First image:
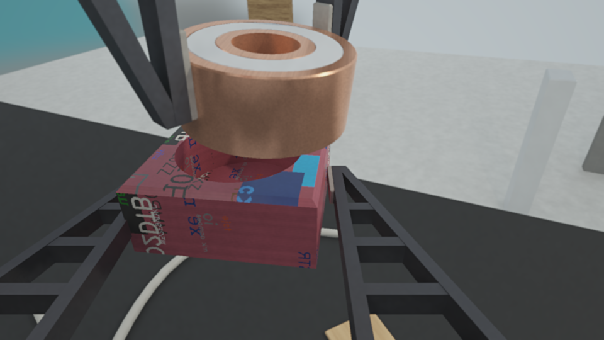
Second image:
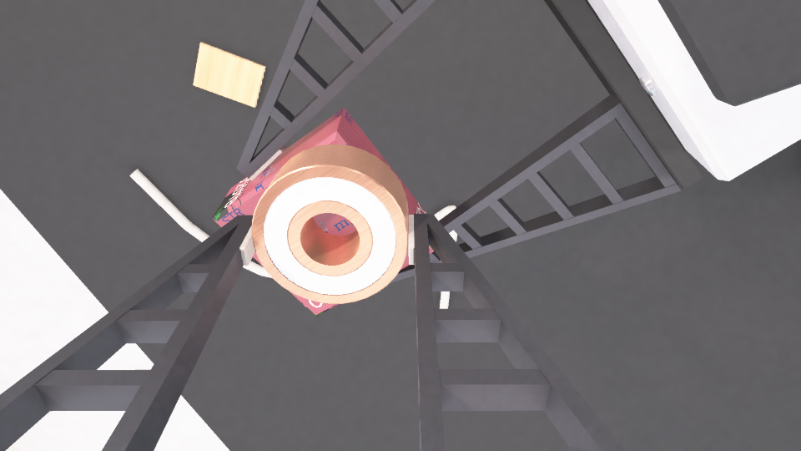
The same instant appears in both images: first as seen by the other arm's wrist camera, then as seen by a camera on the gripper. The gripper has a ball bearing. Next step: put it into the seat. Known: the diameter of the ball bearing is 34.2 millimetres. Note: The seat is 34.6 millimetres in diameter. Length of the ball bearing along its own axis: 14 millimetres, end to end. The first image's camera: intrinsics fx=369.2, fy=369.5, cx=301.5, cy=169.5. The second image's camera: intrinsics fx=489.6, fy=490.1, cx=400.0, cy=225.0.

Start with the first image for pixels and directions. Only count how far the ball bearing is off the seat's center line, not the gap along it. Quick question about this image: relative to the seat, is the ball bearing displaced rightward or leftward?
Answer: It's displaced rightward.

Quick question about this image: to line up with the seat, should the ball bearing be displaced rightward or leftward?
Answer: It should be displaced leftward.

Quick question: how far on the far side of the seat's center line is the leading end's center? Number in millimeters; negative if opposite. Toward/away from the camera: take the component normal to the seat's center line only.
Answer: -19

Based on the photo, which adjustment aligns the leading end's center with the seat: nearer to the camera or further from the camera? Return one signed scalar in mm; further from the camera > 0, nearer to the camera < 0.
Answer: 19

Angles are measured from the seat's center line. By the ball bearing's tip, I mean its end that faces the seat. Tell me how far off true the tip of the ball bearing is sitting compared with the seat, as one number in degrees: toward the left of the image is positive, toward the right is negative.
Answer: 4°

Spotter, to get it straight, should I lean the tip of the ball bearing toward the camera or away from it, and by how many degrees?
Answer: Toward the camera, 5°

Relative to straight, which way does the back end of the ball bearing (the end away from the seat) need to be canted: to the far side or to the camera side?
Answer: Far side
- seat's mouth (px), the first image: [240, 148]
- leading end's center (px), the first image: [264, 113]
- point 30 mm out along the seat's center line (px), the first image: [228, 33]
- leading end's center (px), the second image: [338, 212]
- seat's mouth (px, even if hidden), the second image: [327, 236]
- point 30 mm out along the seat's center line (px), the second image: [310, 304]
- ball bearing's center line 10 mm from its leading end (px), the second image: [332, 230]
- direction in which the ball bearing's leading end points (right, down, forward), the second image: [0.01, -0.44, 0.90]
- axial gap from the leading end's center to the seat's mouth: 17 mm
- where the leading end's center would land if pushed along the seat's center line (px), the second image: [345, 179]
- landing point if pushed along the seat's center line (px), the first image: [268, 183]
